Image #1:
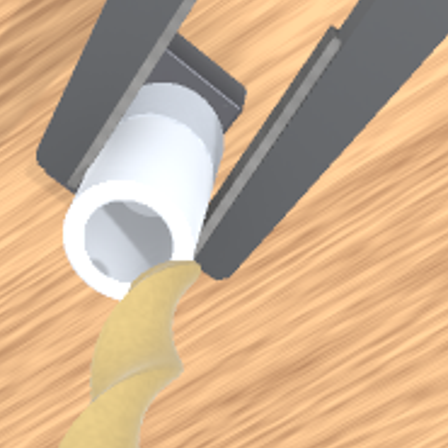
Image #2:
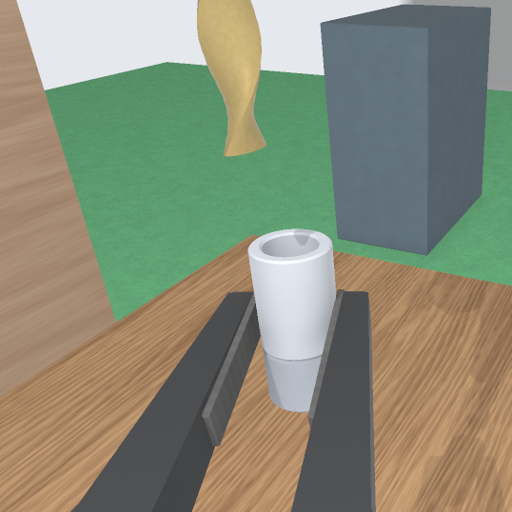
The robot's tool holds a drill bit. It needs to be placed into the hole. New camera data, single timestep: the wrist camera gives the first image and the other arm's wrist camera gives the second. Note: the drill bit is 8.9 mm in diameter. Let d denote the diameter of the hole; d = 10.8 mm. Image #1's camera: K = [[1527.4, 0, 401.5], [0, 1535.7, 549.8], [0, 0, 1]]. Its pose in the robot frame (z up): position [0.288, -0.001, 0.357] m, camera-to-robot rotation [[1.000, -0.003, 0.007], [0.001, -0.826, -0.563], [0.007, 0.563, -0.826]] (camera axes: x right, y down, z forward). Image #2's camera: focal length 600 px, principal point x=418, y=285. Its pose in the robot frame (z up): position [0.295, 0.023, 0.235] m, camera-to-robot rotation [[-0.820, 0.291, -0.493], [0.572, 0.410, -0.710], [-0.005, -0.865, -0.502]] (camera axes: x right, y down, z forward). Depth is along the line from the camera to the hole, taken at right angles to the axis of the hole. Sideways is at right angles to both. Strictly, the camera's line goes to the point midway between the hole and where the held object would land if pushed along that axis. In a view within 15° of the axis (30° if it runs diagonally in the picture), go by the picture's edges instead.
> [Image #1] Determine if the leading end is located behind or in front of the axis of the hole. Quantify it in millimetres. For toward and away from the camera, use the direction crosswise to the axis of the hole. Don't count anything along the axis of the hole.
in front, 8 mm
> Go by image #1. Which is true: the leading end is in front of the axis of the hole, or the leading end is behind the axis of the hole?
in front
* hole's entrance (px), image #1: x=127, y=244
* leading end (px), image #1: x=164, y=281
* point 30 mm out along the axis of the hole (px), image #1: x=80, y=368
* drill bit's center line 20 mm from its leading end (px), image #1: x=134, y=374
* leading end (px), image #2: x=245, y=149
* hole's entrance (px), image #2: x=290, y=244
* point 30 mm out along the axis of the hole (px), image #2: x=271, y=78
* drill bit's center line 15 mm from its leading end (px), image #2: x=231, y=49
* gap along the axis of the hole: 20 mm
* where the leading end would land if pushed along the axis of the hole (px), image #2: x=261, y=264
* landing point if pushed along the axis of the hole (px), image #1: x=188, y=203
